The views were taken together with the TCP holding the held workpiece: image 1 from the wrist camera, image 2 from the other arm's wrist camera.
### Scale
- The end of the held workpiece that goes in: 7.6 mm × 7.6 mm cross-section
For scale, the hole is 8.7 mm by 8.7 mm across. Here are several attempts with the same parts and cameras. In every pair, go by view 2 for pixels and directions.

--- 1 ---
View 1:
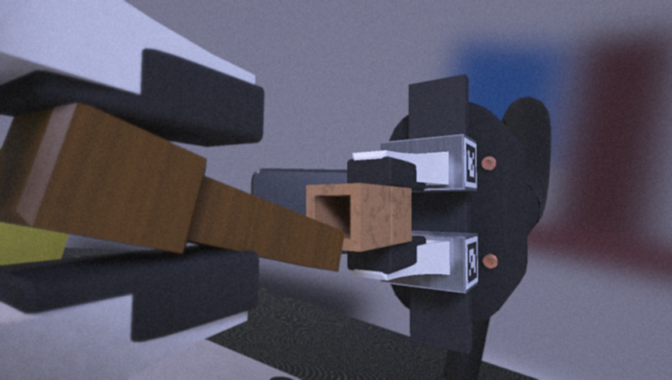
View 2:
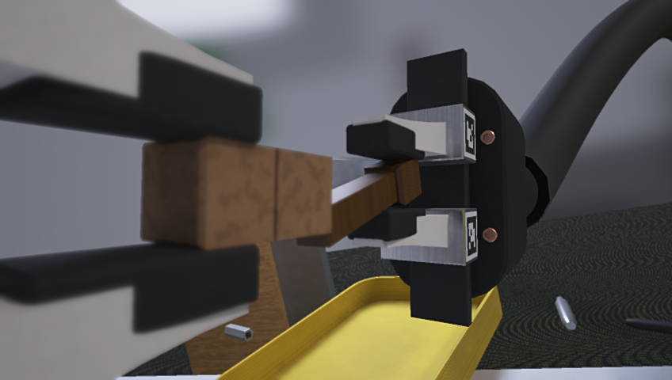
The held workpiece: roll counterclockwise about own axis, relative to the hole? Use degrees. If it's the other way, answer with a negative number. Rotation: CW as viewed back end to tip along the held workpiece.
-2
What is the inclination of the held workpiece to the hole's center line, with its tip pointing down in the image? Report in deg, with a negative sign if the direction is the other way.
15
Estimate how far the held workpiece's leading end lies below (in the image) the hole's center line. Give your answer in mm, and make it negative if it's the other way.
6.2
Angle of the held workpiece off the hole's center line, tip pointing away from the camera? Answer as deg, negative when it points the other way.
0
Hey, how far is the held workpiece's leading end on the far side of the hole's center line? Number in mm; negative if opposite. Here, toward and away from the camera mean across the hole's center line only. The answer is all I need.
0.9
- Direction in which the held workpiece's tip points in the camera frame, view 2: [-0.51, 0.23, -0.83]
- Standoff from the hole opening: 3.1 mm

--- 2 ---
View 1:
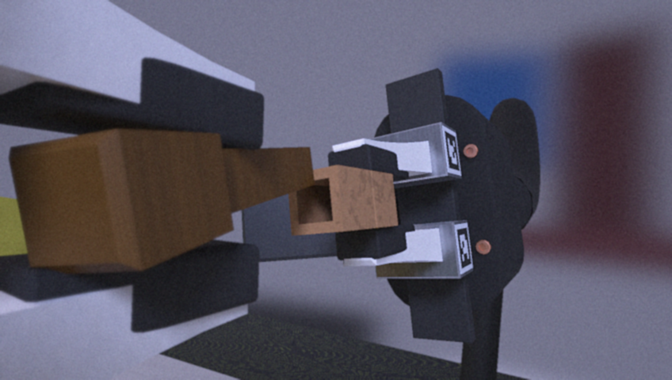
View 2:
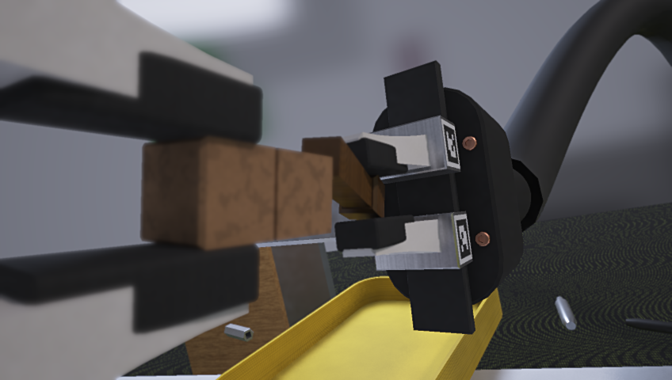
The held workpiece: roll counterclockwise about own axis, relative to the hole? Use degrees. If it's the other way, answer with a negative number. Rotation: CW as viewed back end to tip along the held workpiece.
-3
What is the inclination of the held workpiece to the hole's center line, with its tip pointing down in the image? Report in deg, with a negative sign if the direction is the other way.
-13
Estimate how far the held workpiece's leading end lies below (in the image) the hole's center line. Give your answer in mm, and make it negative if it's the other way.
-7.3
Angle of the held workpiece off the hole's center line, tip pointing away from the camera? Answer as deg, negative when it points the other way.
-16
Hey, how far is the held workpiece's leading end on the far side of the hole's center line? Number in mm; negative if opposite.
-1.3
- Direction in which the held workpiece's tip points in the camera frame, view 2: [-0.26, -0.21, -0.94]
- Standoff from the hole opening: 2.8 mm

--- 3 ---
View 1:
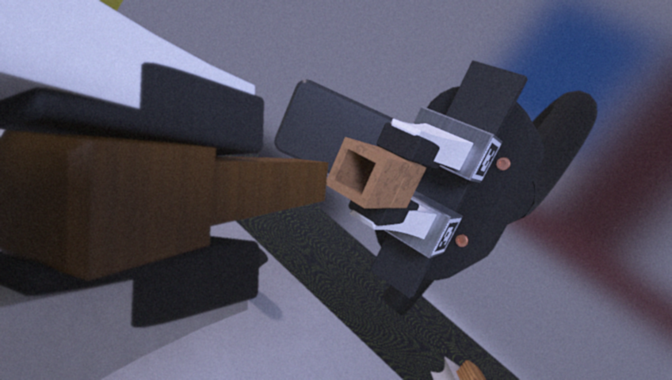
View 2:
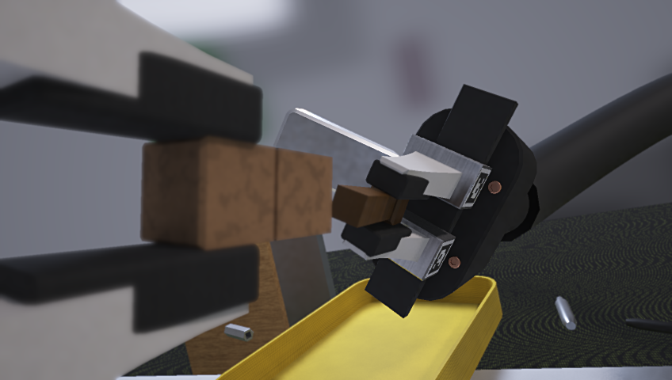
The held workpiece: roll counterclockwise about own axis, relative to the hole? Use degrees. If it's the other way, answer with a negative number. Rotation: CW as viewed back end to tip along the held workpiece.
19
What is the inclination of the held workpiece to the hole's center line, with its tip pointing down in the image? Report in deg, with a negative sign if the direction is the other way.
0
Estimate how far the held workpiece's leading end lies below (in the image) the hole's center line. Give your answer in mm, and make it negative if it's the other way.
2.4
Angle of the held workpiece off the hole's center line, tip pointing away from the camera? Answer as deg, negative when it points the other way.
-13
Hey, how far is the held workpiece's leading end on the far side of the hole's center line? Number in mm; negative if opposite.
1.8
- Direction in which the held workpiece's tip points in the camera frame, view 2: [-0.35, -0.02, -0.94]
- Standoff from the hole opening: 18.7 mm

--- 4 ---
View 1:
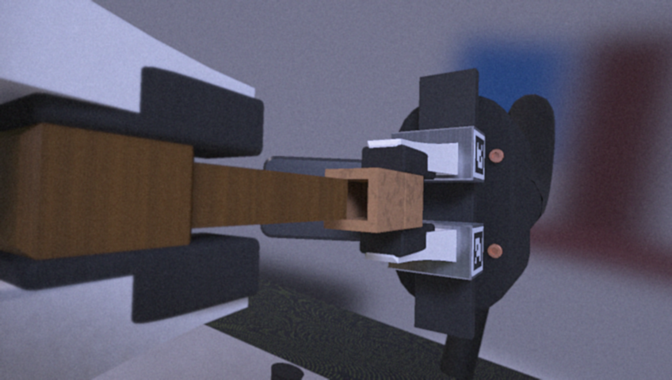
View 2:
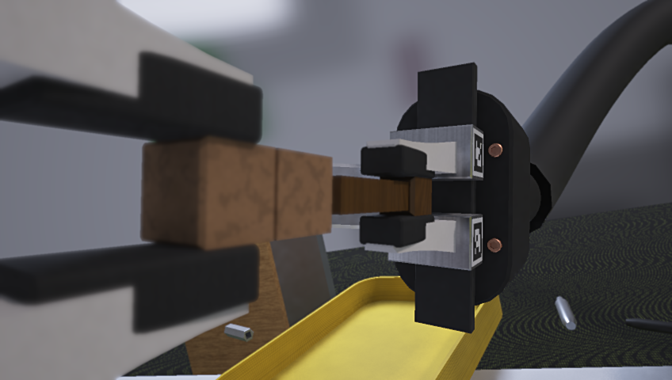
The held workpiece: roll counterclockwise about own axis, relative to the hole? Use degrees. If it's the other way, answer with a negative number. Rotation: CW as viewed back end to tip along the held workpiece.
0
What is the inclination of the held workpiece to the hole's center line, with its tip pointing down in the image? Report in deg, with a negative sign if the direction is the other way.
0
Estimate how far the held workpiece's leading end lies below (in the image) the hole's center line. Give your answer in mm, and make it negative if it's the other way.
0.0
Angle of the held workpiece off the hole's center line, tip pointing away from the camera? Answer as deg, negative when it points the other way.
0
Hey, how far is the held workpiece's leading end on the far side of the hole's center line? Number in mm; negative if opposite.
0.0
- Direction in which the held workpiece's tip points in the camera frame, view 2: [-0.55, -0.02, -0.84]
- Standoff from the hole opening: 7.3 mm

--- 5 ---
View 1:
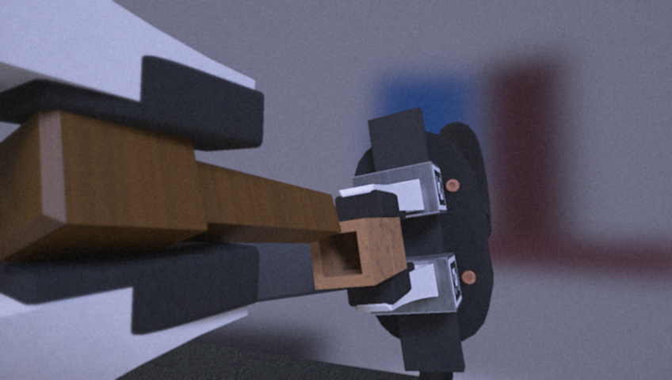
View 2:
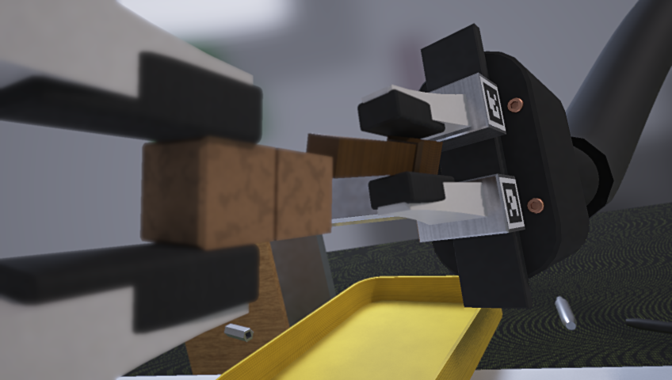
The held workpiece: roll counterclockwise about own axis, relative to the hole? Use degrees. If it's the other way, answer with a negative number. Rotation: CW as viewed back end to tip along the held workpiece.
10
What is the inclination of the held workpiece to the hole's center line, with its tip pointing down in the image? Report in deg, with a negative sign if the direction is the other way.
5
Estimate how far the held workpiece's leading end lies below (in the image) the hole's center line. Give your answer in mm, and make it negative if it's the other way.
-7.6
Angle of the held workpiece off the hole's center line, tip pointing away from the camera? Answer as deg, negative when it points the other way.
2
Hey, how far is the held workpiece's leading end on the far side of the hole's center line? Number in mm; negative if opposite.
-0.7
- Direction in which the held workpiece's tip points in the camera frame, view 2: [-0.58, 0.06, -0.81]
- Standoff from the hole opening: 3.9 mm

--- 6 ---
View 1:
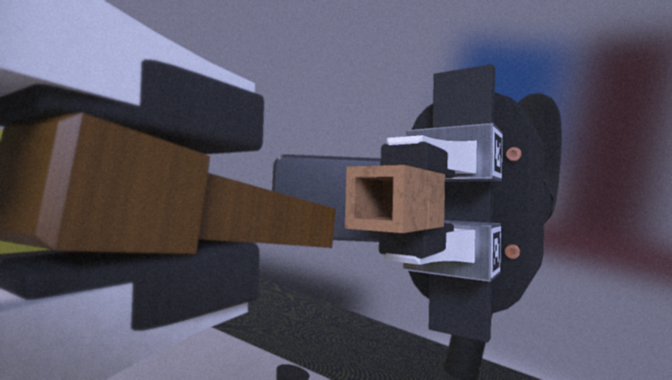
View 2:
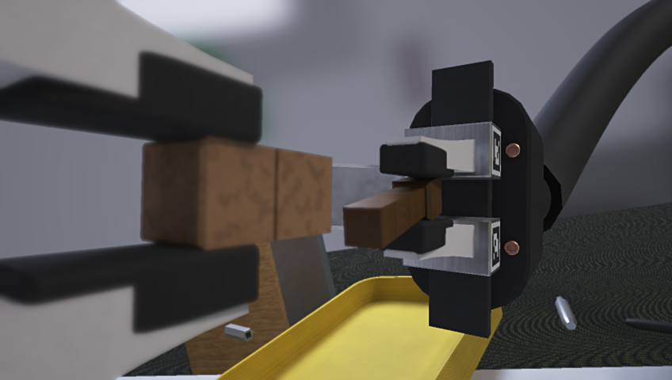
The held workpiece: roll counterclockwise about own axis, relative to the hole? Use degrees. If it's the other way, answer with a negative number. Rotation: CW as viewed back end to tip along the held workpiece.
0
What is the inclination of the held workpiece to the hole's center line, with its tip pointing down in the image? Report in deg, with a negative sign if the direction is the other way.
8
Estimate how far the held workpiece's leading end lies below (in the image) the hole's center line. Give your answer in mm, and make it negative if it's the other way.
6.7
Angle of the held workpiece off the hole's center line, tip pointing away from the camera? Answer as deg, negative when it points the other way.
-6
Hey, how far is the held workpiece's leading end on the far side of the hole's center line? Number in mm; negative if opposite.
-7.9
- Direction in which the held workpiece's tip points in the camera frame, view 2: [-0.44, 0.12, -0.89]
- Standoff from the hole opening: 7.4 mm
